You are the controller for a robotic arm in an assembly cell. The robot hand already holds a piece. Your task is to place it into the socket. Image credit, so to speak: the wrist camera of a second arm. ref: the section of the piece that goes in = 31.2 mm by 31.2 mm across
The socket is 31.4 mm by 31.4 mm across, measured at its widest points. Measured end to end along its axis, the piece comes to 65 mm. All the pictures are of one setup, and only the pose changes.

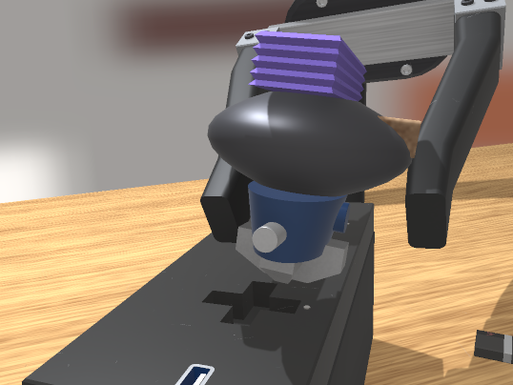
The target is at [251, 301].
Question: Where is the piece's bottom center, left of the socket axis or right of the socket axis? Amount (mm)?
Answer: Right, 12 mm

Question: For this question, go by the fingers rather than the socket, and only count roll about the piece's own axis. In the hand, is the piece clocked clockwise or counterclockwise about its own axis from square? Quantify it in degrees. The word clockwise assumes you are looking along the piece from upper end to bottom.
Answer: Counterclockwise, 2.7°

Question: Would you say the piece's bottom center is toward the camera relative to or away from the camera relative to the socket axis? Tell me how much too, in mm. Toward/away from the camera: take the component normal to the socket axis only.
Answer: Toward, 11 mm

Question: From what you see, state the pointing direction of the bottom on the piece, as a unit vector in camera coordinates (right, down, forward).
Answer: [-0.12, 0.98, 0.18]

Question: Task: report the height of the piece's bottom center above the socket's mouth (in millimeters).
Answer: 13 mm

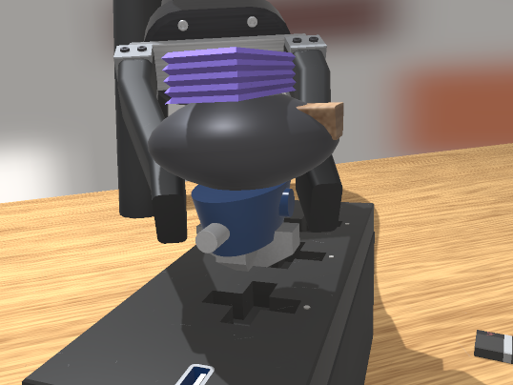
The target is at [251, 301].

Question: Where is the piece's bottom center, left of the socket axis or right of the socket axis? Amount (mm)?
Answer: 0 mm

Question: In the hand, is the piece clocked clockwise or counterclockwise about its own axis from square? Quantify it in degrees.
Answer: Clockwise, 25.1°

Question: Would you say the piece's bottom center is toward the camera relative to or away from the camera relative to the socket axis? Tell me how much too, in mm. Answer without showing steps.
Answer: 0 mm

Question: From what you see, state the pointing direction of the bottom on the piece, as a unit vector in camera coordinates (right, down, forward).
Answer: [0.06, 0.97, 0.23]

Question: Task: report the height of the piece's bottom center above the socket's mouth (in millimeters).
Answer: 13 mm

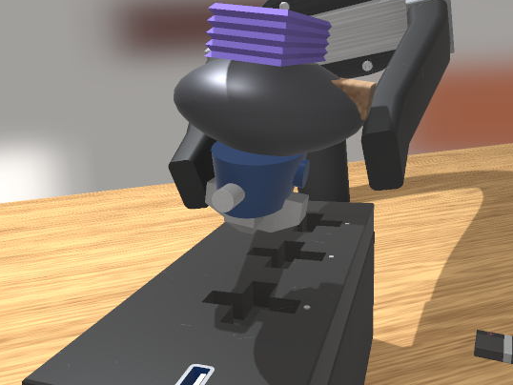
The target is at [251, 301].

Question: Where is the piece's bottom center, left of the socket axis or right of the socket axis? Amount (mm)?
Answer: Right, 2 mm

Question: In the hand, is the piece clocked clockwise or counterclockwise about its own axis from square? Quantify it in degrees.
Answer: Clockwise, 0.5°

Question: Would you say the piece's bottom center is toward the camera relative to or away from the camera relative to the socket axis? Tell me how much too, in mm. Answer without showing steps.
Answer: Away, 5 mm

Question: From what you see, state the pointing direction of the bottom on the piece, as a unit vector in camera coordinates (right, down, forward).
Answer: [-0.10, 0.94, 0.33]

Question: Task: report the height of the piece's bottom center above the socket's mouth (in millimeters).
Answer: 24 mm

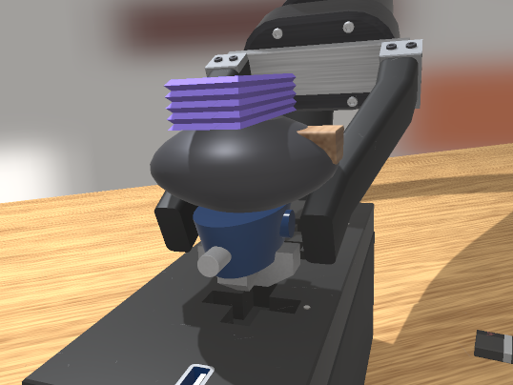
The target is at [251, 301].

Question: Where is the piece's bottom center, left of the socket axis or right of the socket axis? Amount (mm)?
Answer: 0 mm

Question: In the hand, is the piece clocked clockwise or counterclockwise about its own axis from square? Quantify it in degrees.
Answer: 0.0°

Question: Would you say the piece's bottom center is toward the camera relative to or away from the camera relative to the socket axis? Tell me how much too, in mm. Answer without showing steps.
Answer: 0 mm

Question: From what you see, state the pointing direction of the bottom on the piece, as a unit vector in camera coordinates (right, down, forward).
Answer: [0.06, 0.97, 0.23]

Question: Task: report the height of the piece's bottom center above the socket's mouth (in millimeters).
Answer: 7 mm

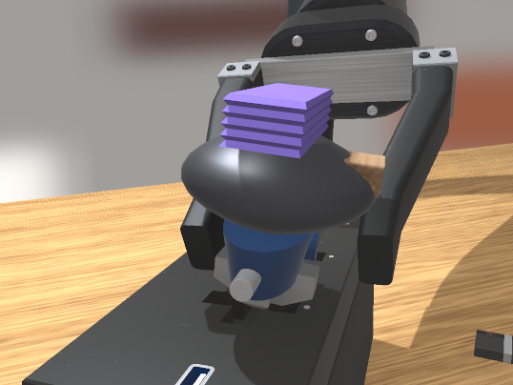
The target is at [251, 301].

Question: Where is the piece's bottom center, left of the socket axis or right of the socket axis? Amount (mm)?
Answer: Right, 4 mm

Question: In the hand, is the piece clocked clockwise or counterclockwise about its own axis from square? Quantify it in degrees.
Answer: Counterclockwise, 2.0°

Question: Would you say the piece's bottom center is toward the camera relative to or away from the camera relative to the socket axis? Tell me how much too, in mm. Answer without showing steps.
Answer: Toward, 4 mm

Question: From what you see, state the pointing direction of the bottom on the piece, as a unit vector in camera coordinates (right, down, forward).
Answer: [-0.09, 0.95, 0.29]

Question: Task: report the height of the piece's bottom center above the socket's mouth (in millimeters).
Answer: 3 mm

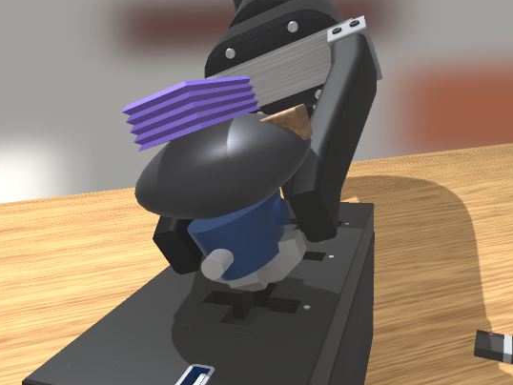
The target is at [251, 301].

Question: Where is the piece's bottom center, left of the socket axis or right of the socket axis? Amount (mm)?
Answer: Right, 5 mm

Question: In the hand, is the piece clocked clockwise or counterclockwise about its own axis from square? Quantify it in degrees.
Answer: 0.0°

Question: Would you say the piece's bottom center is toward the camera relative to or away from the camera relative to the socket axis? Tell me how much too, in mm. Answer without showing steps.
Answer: 0 mm

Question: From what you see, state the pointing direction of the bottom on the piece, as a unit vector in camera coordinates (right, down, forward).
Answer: [0.34, 0.93, 0.14]

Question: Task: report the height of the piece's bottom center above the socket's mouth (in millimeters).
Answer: 7 mm

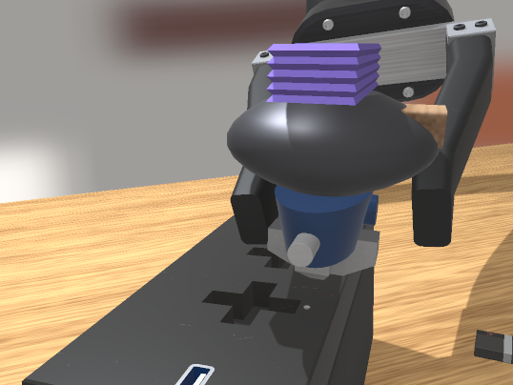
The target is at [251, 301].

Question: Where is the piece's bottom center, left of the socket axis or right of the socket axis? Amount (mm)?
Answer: Right, 22 mm

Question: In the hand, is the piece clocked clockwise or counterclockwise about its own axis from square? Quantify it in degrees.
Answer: Clockwise, 0.3°

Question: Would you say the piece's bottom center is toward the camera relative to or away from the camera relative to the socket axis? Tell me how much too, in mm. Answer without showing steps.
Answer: Toward, 7 mm

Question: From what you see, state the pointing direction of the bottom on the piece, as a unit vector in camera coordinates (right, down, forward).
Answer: [0.00, 0.95, 0.30]

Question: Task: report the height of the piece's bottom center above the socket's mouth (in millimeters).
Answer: 14 mm
